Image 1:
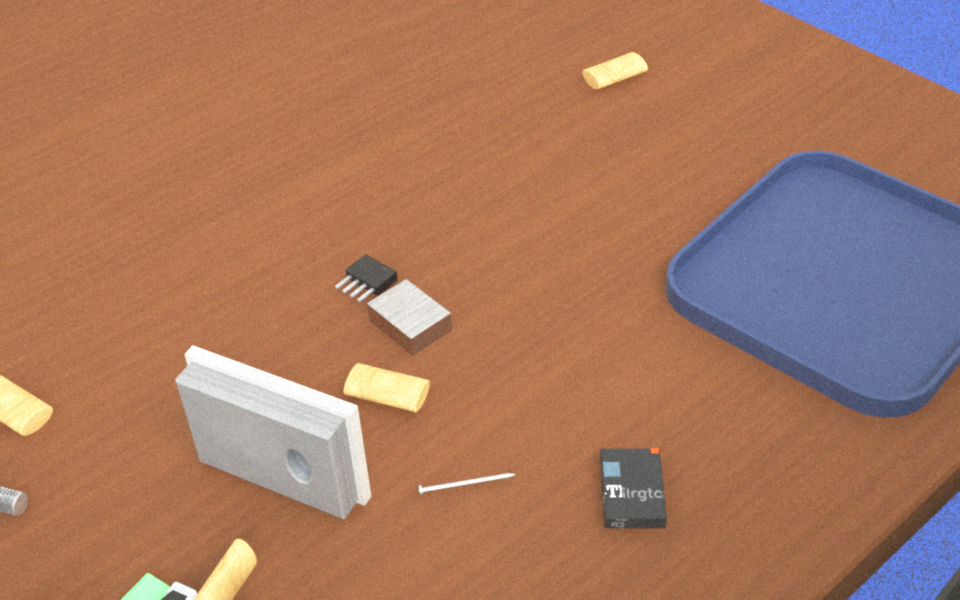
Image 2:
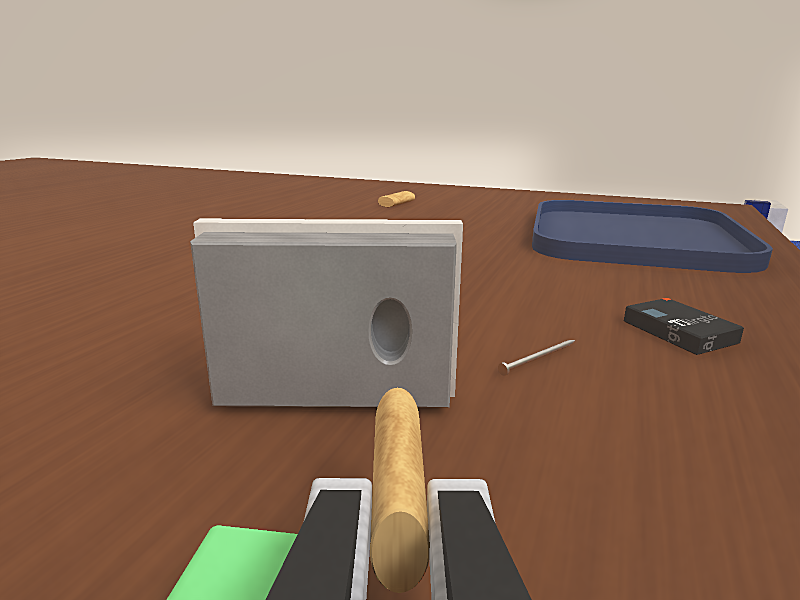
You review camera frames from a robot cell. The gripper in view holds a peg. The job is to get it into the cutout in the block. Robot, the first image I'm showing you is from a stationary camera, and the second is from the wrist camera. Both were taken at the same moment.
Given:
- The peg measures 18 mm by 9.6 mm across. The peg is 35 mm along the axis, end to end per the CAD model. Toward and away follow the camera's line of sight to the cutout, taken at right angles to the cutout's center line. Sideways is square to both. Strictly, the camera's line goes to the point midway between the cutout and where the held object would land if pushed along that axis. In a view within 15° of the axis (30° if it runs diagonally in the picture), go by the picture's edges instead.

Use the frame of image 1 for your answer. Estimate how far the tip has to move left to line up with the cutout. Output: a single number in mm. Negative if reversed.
3.4
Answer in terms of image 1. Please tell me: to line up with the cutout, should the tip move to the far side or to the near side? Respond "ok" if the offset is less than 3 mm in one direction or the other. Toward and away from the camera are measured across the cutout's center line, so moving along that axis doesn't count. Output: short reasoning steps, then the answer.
Image 1: tip at (245, 552), cutout at (298, 466)
Image 2: tip at (397, 422), cutout at (390, 332)
Let g be the gap along the axis, d the offset away from image 1's camera, and s the offset to the right in image 1
s ≈ 3.4 mm
In image 1 it looks 37.3 mm out along the axis: 0.88 g + 0.48 d = 37.3
In image 2 it looks 19.5 mm out along the axis: 0.41 g + 0.82 d + 0.4 s = 19.5
Solving: g = 41.7 mm, d = 1.3 mm
=> ok
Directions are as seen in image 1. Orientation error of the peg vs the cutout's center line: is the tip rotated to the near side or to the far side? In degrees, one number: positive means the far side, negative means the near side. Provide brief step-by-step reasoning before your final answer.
Tip at (245, 552)
20 mm back along its center line: (216, 595)
If it were straight, that would be at (215, 593)
The difference has a component of 0.5 px to the far side
At about 1.05 px/mm, that's 0.5 / 1.05 = 0.5 mm
Its back end leans asin(0.5 / 20) = 1° that way, so its tip points to the near side
=> -1
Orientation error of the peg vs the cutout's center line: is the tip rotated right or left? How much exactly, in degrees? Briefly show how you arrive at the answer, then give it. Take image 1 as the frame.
Tip at (245, 552)
20 mm back along its center line: (216, 595)
If it were straight, that would be at (215, 593)
The difference has a component of 1.9 px right
At about 2.71 px/mm, that's 1.9 / 2.71 = 0.7 mm
Its back end leans asin(0.7 / 20) = 2° that way, so its tip points left
=> left, 2 deg
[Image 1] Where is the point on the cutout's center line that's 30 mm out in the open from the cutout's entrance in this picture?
(256, 522)
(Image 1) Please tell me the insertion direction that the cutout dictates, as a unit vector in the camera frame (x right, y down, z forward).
[0.44, -0.63, 0.64]
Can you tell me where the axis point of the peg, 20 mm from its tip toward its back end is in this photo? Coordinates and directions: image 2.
(398, 487)
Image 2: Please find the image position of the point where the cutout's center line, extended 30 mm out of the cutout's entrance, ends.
(387, 384)
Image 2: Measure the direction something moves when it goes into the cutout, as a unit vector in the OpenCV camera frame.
[0.00, -0.35, 0.94]
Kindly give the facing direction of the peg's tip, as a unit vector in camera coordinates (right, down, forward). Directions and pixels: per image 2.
[-0.02, -0.39, 0.92]
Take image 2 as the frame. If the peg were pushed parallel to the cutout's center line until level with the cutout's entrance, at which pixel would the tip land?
(398, 341)
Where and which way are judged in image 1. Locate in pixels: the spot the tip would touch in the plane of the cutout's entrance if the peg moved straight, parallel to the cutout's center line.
(304, 473)
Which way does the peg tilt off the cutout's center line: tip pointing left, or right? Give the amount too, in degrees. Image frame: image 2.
left, 1 deg
